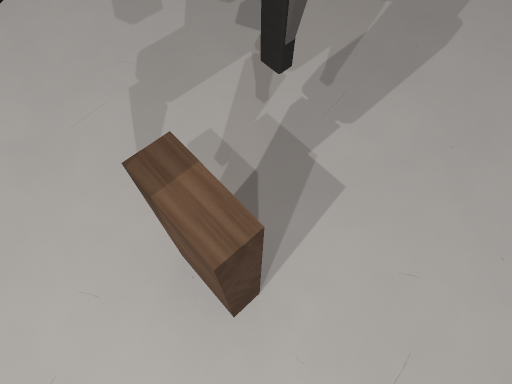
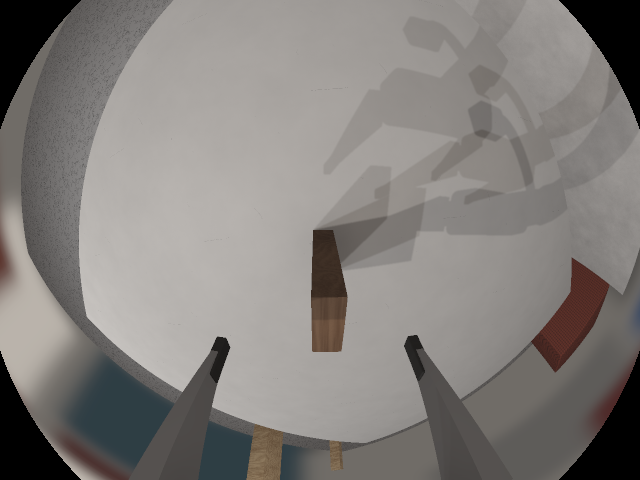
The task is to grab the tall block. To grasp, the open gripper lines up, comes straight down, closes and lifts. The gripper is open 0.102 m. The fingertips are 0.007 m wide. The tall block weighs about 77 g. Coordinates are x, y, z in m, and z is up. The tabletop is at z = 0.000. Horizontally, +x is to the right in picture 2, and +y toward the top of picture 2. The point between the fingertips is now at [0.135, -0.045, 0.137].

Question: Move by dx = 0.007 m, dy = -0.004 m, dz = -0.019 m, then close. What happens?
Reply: The fingers miss it, and close on air.

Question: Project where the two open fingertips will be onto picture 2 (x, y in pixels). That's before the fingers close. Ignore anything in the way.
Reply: [248, 326] and [404, 322]

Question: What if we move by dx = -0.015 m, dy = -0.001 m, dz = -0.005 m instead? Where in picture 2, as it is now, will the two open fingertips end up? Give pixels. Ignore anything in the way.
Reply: [209, 335] and [378, 339]

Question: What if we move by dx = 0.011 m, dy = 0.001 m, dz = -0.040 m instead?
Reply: [259, 301] and [401, 298]

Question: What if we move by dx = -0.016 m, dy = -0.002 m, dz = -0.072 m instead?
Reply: [238, 278] and [357, 279]

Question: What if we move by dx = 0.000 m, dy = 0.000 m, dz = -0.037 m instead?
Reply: [244, 303] and [388, 302]

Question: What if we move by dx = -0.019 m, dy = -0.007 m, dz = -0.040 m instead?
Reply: [224, 305] and [361, 308]

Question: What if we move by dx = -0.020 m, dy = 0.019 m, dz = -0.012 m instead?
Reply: [197, 302] and [373, 307]

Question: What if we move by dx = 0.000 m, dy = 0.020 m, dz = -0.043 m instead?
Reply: [241, 275] and [391, 274]

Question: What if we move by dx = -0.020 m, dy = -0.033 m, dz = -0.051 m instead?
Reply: [234, 321] and [353, 323]
